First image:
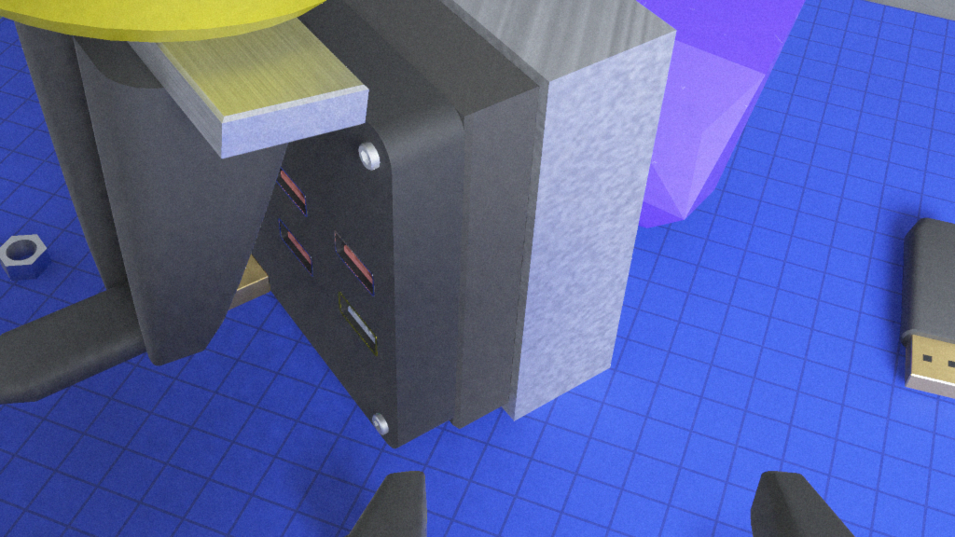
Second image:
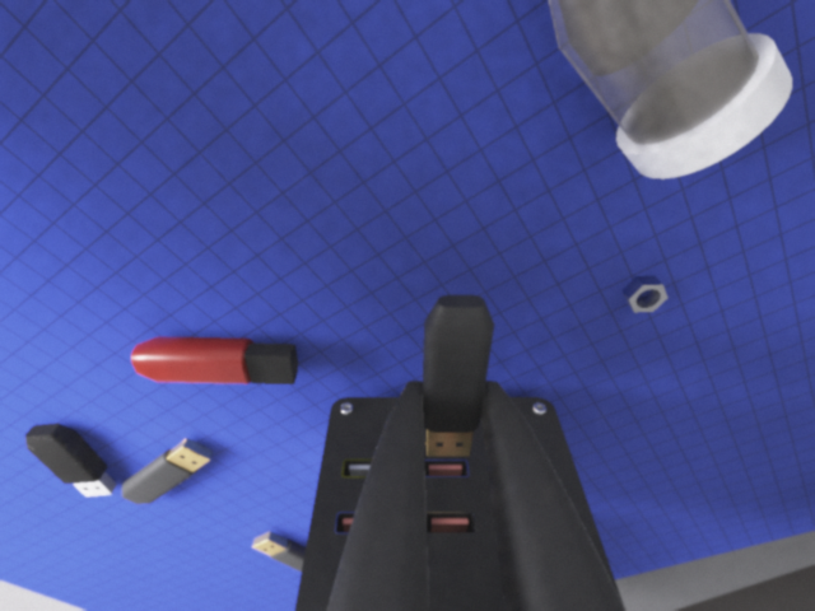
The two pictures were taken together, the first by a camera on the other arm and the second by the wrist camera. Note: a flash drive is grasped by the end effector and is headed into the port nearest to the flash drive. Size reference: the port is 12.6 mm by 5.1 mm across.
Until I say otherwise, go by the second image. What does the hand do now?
It's lined up and straight, so push it straight in.
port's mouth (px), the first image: (295,247)
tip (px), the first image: (255,264)
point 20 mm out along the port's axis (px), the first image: (201,288)
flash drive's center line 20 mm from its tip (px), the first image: (157,307)
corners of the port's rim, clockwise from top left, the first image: (279,219), (310,257), (312,275), (281,237)
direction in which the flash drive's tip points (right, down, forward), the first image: [0.82, -0.39, 0.42]
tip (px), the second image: (447,450)
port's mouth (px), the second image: (445,468)
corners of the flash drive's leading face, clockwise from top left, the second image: (426,443), (468,443), (470,457), (426,457)
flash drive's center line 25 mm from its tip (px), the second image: (453,388)
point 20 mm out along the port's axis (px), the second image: (449,424)
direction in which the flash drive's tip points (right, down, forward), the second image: [0.00, 0.81, 0.59]
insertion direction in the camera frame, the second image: [0.00, 0.81, 0.59]
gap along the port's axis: 8.7 mm
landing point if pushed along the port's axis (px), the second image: (446,468)
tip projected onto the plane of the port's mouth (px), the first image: (295,247)
